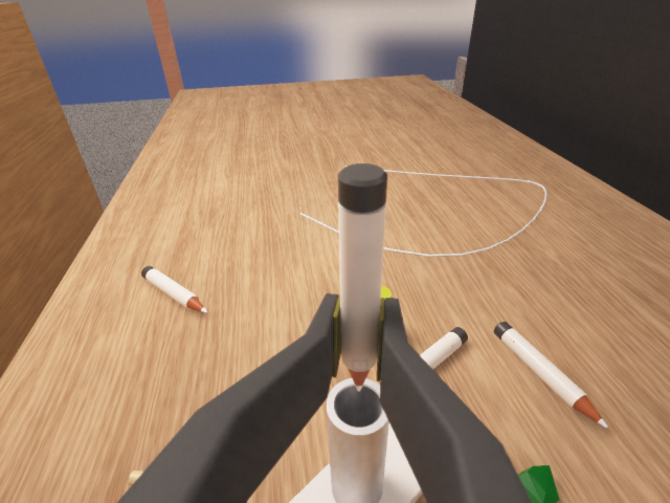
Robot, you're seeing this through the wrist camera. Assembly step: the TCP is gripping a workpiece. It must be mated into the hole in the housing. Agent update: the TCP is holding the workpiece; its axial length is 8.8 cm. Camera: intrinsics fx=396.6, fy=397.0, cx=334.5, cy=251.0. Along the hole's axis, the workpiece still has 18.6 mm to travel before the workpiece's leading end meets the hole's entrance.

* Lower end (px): [358, 389]
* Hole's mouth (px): [358, 404]
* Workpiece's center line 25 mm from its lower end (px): [359, 344]
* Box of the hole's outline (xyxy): [335, 384, 381, 426]
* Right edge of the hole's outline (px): [381, 405]
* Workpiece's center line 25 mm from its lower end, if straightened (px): [359, 344]
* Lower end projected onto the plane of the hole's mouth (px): [358, 418]
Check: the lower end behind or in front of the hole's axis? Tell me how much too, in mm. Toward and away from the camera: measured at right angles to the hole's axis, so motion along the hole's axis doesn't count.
6.3 mm in front
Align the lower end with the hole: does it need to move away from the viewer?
Yes
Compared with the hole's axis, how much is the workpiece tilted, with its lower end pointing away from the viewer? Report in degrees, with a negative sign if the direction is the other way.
0
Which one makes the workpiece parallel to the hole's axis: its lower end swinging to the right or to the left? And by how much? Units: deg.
0°
